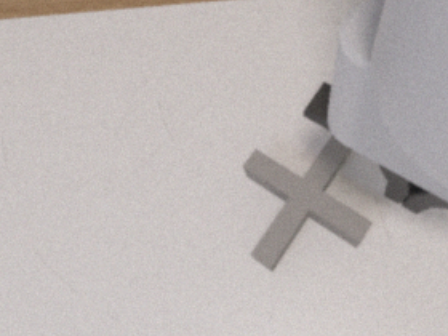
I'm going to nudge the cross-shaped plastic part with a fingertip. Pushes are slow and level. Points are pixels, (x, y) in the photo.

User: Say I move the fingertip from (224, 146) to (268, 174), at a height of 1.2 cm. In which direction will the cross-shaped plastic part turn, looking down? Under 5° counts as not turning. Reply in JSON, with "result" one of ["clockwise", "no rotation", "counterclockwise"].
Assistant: {"result": "no rotation"}
